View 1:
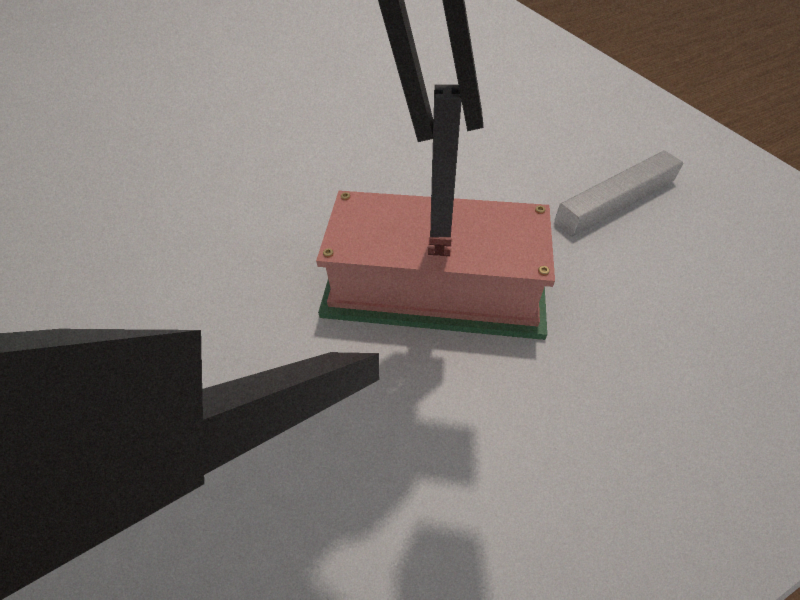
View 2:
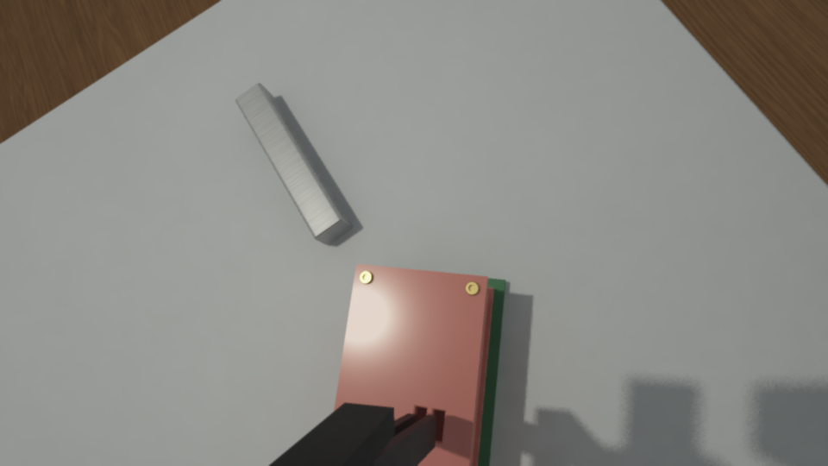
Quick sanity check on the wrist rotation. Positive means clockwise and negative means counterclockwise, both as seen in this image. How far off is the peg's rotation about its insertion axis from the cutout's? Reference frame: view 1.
-4.6°
